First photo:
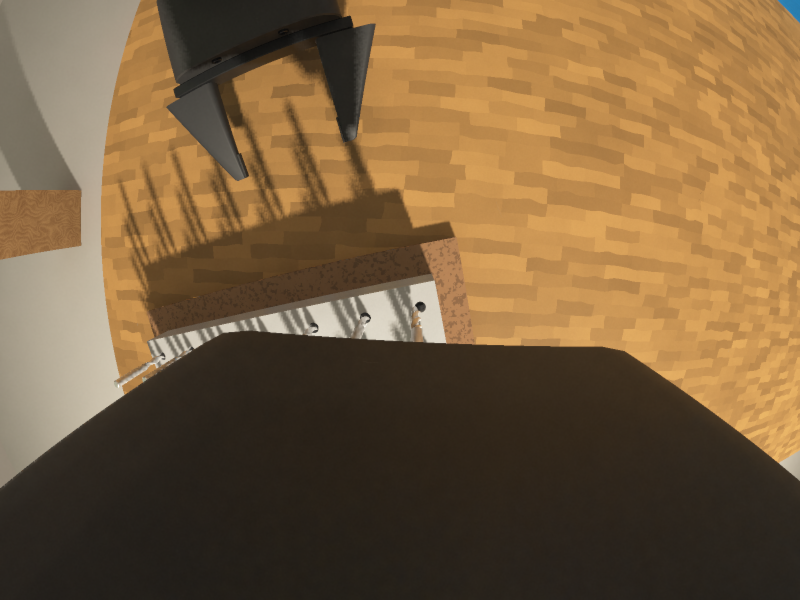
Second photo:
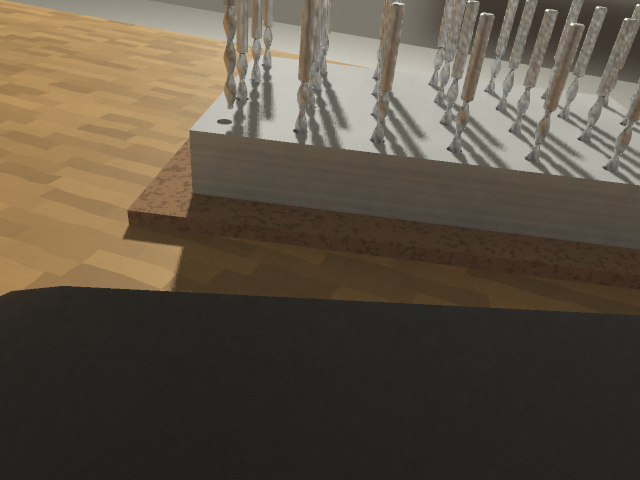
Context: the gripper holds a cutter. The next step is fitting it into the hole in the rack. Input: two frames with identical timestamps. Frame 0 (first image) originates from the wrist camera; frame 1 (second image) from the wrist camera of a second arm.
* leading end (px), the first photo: (415, 310)
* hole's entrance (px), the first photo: (420, 307)
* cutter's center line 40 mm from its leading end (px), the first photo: (416, 336)
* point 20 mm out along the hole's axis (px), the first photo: (421, 317)
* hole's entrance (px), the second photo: (224, 121)
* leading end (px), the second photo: (230, 107)
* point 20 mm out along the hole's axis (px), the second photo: (223, 66)
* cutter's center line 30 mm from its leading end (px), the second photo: (229, 19)
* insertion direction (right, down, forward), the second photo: [-0.09, 0.84, 0.54]
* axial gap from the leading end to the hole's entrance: 5.8 mm
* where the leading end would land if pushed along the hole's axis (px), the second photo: (230, 122)
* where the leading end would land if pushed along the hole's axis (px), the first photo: (415, 307)

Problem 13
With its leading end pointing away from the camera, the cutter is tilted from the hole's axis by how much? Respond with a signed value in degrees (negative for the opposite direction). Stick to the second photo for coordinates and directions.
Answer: 0

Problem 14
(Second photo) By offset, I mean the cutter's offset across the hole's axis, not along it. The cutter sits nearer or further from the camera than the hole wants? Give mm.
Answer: Nearer, 0.9 mm.

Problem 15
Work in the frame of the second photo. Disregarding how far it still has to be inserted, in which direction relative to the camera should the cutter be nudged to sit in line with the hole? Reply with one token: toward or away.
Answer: away
